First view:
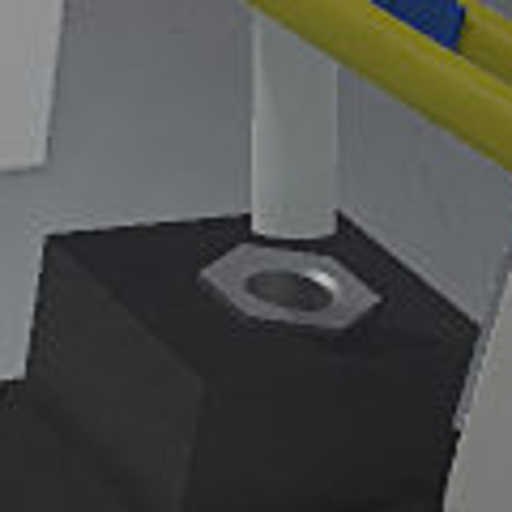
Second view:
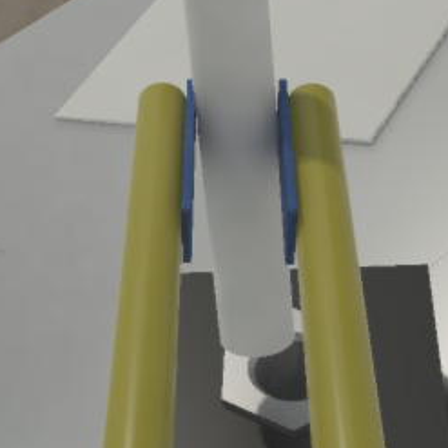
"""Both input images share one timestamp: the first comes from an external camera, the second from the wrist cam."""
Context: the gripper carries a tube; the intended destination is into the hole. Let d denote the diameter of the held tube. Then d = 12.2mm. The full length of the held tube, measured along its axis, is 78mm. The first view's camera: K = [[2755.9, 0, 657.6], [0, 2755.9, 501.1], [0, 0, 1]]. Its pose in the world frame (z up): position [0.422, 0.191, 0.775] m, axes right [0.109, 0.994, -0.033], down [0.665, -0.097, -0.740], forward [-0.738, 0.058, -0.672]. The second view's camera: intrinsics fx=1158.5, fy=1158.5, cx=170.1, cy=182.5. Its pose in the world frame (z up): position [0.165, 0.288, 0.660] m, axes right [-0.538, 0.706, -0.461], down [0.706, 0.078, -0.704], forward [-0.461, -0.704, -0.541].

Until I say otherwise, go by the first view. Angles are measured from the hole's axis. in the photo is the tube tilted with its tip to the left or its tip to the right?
right
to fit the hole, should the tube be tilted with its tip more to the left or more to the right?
left
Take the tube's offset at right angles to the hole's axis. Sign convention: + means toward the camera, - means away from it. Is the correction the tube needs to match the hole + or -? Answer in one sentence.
The correction is -.
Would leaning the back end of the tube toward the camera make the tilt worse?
No
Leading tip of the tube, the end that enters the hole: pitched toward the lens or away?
Toward the lens
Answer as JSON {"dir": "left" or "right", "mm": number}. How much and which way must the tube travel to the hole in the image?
{"dir": "right", "mm": 1.3}
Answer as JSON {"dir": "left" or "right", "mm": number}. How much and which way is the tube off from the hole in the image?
{"dir": "left", "mm": 1.3}
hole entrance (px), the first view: (290, 285)
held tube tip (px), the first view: (293, 229)
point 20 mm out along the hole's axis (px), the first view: (314, 167)
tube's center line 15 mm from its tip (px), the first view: (294, 129)
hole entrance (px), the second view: (292, 365)
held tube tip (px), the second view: (257, 336)
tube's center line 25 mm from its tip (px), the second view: (244, 199)
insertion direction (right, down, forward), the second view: [0.13, 0.77, 0.63]
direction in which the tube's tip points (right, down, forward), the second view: [0.11, 0.91, 0.40]
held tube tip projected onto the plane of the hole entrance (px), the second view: (263, 386)
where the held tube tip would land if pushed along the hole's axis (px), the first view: (278, 302)
